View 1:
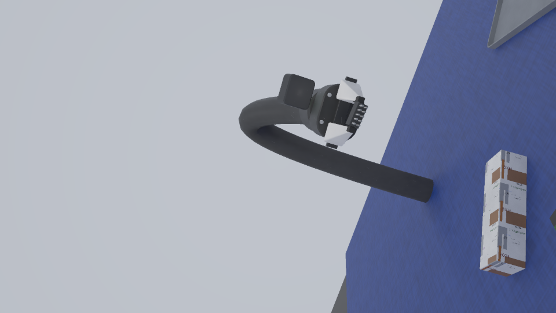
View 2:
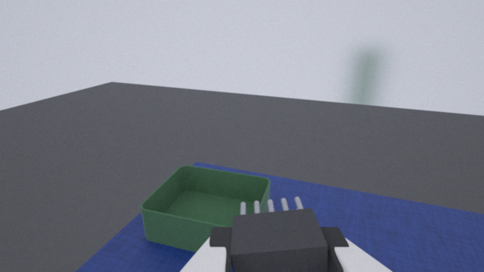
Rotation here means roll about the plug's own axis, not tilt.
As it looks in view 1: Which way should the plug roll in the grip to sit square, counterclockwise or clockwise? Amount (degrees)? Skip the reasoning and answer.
7° counterclockwise
